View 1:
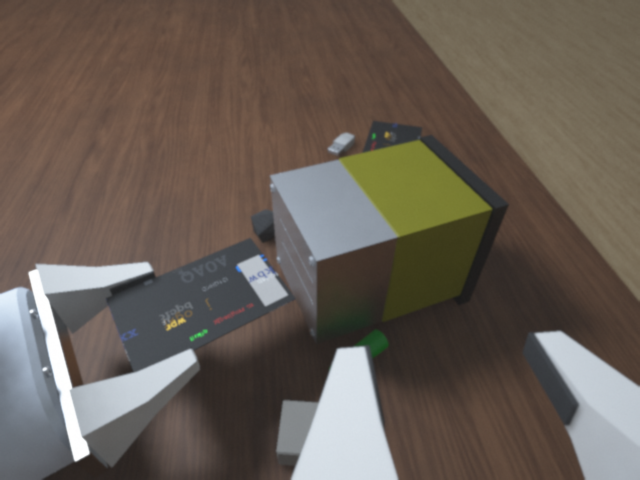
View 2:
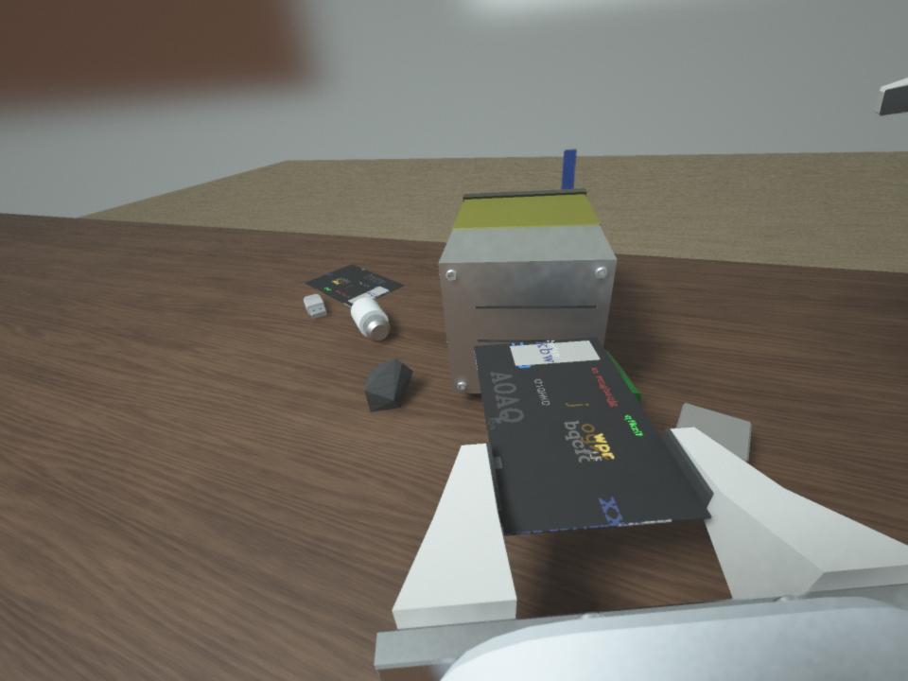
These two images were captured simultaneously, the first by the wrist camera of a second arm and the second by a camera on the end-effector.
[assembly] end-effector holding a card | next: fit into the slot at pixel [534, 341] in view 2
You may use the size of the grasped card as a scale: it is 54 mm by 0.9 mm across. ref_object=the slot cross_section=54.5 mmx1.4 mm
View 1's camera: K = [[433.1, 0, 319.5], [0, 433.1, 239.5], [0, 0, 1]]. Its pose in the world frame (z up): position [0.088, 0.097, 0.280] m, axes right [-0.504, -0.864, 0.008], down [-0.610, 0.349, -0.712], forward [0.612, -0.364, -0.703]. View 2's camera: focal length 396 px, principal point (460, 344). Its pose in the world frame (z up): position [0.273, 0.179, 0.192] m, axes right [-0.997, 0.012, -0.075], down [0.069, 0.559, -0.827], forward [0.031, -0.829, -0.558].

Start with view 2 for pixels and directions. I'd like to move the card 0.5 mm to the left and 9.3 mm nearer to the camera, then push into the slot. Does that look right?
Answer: Not yet. That move goes the wrong way. Tilt the card's back end 11 degrees to the left, pivoting on its tip. Shift the card 0.5 mm to the left and 9.3 mm further from the camera. Then push it straight in.
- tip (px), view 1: (271, 266)
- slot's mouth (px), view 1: (296, 270)
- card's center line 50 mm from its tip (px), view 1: (188, 304)
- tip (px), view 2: (535, 342)
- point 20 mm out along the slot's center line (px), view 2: (535, 366)
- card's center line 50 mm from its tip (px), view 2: (568, 425)
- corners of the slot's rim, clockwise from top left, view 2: (479, 339), (591, 340), (590, 343), (479, 342)
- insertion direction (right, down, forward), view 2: [0.13, -0.56, 0.82]
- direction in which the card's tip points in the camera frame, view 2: [-0.06, -0.56, 0.83]
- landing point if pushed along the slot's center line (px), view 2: (534, 324)
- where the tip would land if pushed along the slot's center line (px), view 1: (295, 259)
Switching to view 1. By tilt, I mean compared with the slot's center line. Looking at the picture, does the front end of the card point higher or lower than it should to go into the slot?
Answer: higher
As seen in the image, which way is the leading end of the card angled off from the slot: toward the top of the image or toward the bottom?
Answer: top
